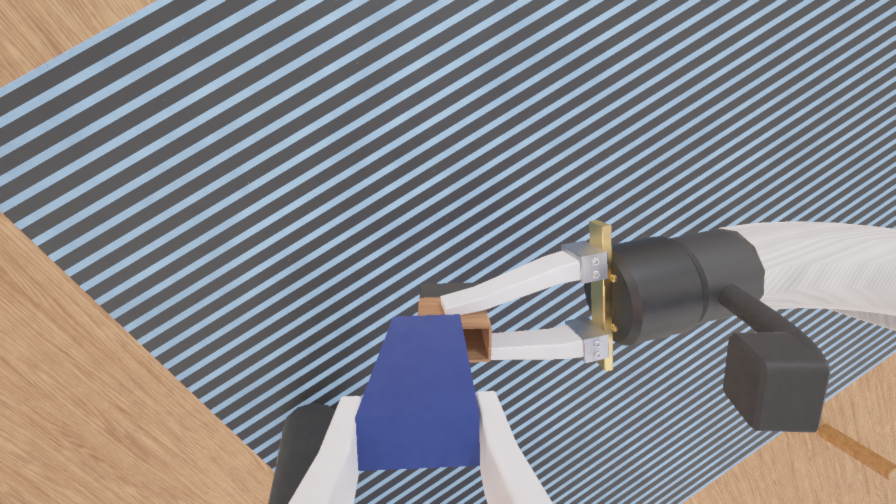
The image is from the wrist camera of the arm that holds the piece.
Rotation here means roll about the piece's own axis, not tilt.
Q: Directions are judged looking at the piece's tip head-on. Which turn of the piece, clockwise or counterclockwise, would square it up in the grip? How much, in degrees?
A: 2 degrees counterclockwise
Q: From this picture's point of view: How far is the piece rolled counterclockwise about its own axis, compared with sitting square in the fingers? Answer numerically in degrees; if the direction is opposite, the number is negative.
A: 2
